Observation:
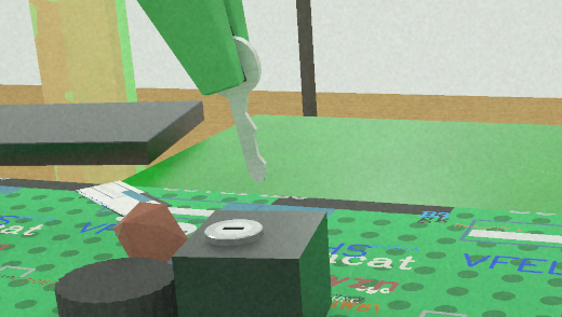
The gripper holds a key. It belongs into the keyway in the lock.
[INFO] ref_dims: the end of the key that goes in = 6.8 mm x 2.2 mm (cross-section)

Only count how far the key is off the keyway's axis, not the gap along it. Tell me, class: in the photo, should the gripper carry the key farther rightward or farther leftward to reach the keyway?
It should carry it farther leftward.

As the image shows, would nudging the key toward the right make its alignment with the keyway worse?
Yes

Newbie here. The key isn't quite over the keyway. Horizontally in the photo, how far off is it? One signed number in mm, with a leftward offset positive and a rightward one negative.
-11 mm

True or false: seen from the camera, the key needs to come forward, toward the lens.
True

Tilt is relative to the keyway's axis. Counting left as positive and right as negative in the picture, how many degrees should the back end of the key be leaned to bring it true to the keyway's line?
-10°

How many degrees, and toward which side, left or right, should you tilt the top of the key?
10 degrees, right

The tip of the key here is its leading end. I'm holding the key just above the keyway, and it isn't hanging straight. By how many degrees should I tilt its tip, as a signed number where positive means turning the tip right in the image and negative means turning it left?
-10°
